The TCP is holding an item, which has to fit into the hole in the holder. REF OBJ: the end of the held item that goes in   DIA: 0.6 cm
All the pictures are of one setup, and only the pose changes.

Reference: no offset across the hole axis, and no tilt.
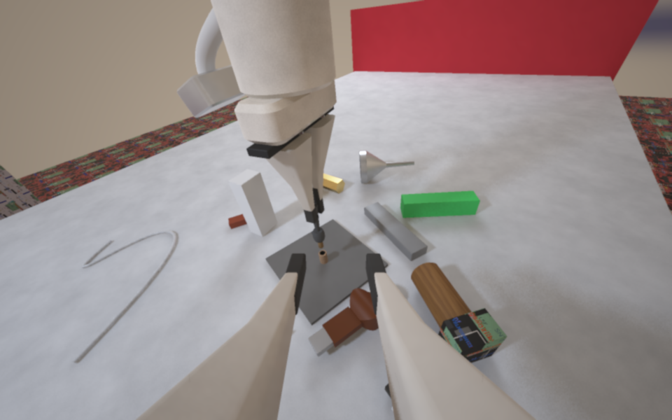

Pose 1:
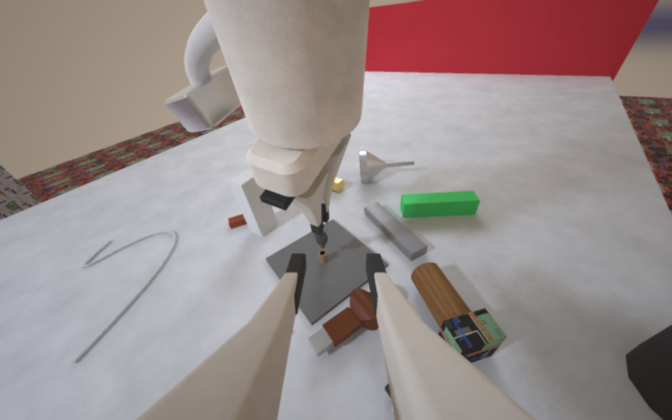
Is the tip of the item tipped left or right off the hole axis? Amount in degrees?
1° left
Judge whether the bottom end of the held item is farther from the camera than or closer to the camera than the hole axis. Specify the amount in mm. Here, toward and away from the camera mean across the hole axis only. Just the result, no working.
2.9 mm farther
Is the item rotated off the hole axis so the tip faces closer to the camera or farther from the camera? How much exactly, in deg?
15° farther
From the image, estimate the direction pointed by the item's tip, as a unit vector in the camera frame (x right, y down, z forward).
[0.02, 0.59, 0.81]
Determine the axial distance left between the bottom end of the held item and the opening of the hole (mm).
7.7

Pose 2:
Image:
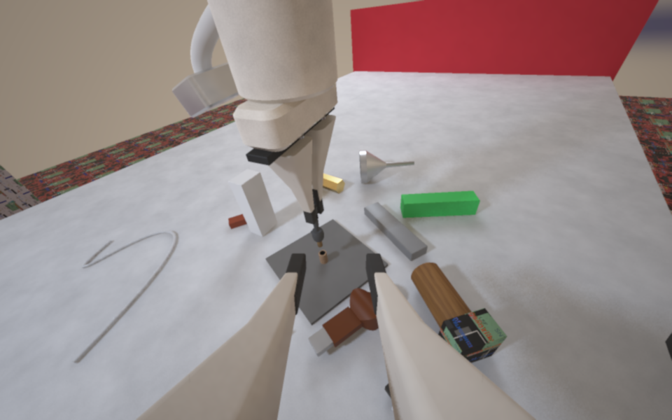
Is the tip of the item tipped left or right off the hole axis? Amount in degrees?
0°
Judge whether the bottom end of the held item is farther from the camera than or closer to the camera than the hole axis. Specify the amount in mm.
1.5 mm farther
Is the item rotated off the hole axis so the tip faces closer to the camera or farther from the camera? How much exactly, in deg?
3° farther
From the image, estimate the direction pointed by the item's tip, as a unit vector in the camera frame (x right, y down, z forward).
[0.09, 0.74, 0.67]
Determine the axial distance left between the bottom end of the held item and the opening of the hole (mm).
11.7

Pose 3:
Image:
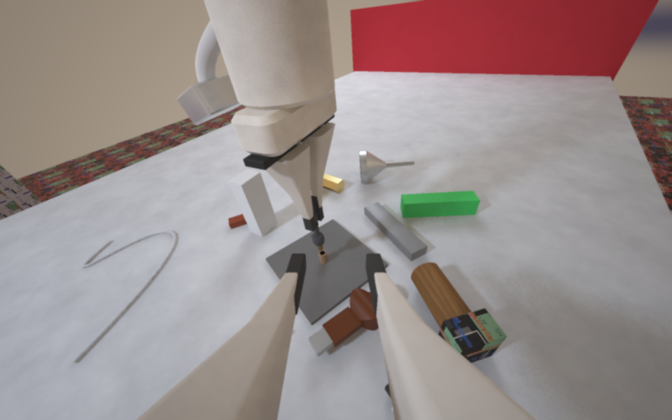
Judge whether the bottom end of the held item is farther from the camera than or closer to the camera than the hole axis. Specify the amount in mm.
0.8 mm farther
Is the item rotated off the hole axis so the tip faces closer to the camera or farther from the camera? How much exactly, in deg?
7° farther
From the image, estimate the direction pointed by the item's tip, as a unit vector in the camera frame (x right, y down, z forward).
[0.09, 0.68, 0.72]
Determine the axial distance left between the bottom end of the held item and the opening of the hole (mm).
6.9

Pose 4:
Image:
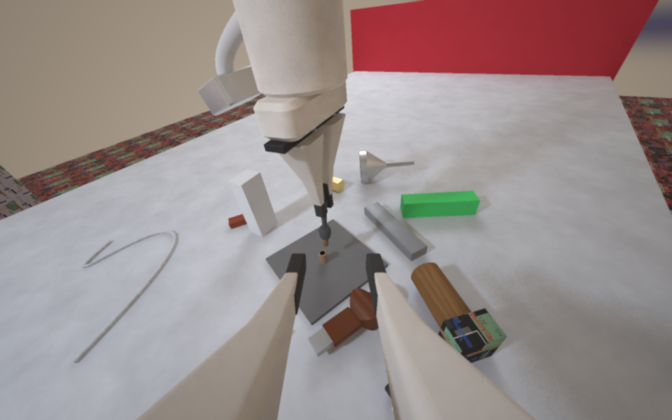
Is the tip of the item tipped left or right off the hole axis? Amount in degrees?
5° left
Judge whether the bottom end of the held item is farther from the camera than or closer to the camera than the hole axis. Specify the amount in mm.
3.3 mm farther
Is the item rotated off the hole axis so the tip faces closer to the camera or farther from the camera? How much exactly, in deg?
7° closer
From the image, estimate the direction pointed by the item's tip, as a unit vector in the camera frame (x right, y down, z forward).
[0.03, 0.85, 0.52]
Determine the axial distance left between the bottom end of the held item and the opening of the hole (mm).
8.3

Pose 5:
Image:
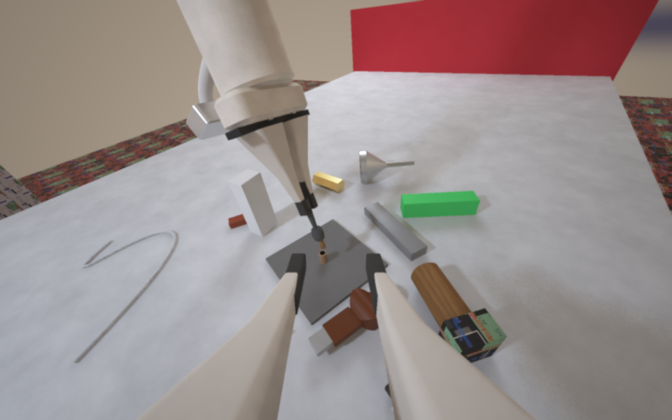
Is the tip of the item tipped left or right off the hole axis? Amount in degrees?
10° right
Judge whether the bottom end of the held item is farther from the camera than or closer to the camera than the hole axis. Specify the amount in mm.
4.2 mm closer
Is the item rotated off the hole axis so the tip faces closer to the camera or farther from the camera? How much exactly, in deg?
20° closer
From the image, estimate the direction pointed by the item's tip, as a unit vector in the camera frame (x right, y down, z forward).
[0.32, 0.88, 0.35]
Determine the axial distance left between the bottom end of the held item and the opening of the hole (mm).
12.7

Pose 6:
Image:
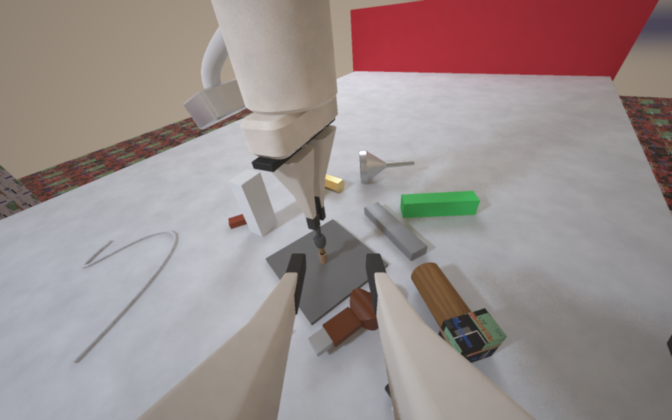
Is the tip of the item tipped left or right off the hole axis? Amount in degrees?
0°
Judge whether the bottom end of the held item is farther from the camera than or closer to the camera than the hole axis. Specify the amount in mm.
0.0 mm
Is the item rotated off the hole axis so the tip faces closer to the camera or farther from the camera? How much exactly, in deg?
0°
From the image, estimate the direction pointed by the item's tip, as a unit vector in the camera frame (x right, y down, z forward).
[0.10, 0.77, 0.63]
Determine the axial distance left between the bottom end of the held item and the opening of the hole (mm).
1.3

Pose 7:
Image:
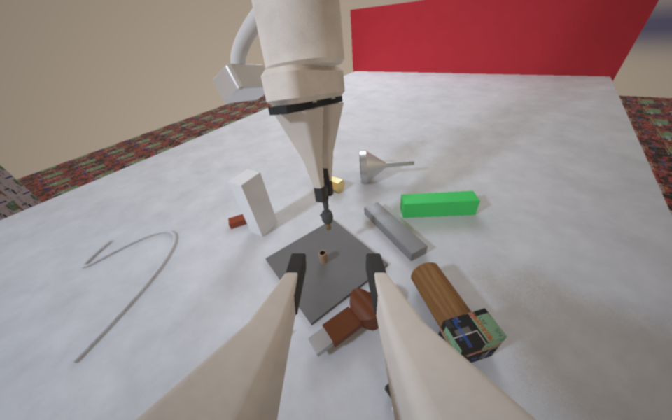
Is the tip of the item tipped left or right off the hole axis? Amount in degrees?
1° left
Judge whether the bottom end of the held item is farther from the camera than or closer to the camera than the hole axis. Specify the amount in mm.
21.5 mm farther
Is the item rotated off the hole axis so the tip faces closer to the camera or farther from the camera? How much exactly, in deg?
0°
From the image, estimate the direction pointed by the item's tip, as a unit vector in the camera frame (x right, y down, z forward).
[0.07, 0.77, 0.63]
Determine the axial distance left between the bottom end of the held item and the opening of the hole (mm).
16.7
